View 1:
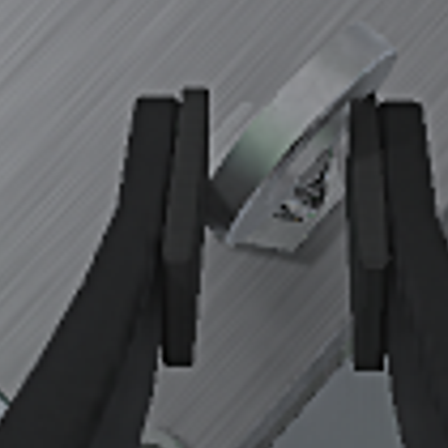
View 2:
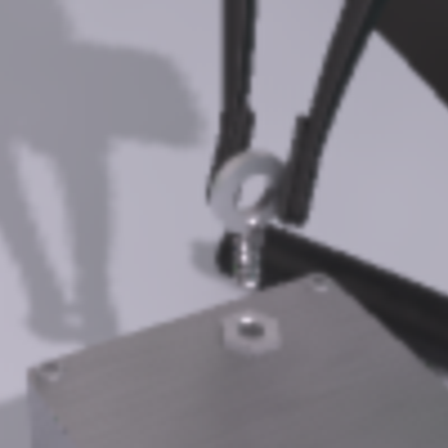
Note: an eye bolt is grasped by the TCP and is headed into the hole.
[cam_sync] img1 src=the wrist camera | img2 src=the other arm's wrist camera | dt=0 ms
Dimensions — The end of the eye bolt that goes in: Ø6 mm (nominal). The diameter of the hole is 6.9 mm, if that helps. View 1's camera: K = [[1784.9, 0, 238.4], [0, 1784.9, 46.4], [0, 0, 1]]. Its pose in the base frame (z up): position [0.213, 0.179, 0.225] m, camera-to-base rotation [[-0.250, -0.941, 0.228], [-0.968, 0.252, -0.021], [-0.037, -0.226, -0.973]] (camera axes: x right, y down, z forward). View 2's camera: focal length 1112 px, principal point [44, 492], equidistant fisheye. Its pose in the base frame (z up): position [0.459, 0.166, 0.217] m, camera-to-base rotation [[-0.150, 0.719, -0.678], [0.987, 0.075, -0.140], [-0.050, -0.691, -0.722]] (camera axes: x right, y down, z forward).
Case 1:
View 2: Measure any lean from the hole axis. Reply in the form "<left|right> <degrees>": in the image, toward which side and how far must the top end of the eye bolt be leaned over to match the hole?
right 2
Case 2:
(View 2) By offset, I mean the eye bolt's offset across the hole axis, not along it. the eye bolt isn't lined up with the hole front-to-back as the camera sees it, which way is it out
back, away from the camera
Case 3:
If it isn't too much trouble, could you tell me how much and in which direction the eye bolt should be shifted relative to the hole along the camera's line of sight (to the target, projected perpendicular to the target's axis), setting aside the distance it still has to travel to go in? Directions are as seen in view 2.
3.8 mm toward the camera
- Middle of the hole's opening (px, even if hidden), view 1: [266, 175]
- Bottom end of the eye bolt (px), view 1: [293, 191]
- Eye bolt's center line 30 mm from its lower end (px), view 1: [298, 121]
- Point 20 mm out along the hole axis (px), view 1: [261, 140]
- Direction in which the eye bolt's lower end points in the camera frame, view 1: [0.02, 0.26, 0.97]
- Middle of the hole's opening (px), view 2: [250, 328]
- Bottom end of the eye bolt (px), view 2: [246, 280]
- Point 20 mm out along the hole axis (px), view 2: [256, 261]
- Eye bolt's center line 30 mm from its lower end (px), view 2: [251, 174]
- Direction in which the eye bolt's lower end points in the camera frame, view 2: [0.08, 0.67, 0.73]
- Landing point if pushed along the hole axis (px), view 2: [243, 318]
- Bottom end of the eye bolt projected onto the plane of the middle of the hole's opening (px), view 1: [294, 209]
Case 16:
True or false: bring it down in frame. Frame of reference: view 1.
False
